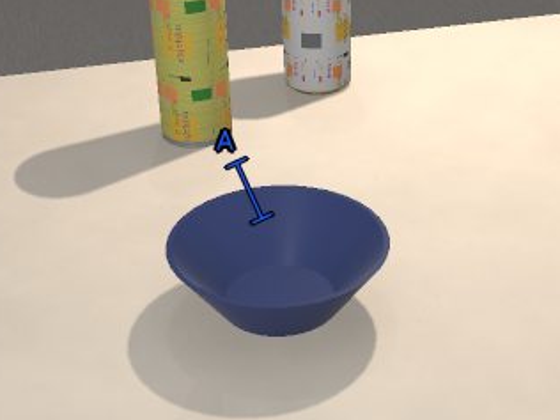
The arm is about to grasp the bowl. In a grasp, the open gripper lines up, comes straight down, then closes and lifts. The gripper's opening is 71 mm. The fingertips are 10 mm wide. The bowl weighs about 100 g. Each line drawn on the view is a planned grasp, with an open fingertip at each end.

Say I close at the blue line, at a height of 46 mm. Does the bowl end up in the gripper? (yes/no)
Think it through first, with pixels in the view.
Open fingertips: (236, 162) and (261, 218)
Way in: clear.
Between the pads: nothing. They close 4 mm short of it.
Answer: no
